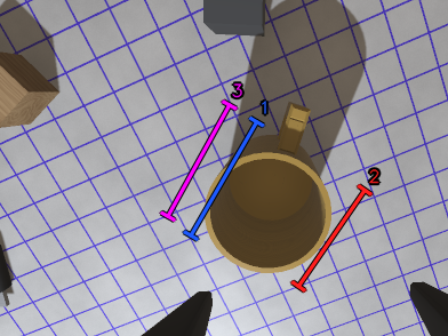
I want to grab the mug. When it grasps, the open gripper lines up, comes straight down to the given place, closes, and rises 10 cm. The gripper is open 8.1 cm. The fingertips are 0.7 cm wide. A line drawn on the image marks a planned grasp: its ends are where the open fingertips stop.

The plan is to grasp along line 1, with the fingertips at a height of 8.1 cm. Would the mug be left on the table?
Yes.
